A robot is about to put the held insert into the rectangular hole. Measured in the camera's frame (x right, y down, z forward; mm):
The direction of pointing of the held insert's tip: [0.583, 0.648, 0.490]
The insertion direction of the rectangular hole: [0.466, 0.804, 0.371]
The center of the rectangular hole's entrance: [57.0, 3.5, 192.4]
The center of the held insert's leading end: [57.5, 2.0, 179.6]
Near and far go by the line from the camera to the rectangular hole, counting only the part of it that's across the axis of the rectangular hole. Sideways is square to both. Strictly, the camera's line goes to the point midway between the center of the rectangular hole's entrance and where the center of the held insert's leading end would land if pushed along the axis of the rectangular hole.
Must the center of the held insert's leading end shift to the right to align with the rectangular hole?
No
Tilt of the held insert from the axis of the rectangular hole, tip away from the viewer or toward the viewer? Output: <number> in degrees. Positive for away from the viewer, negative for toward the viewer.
11
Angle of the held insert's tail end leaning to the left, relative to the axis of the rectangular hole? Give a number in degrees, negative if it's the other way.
8
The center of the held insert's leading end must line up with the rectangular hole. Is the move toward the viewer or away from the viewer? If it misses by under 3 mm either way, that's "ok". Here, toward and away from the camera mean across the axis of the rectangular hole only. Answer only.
Away
